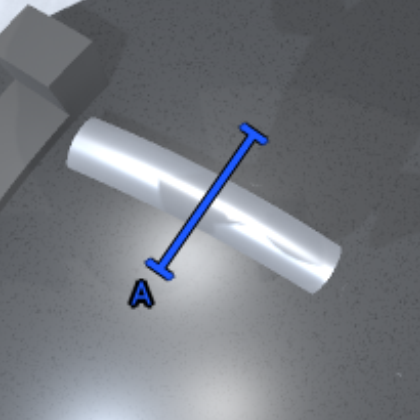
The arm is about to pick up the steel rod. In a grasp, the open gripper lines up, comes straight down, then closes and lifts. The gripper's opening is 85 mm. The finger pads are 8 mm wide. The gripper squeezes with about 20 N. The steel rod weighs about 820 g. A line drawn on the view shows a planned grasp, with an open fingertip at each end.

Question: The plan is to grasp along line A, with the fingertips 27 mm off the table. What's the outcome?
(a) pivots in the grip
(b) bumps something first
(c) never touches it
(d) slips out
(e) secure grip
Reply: d
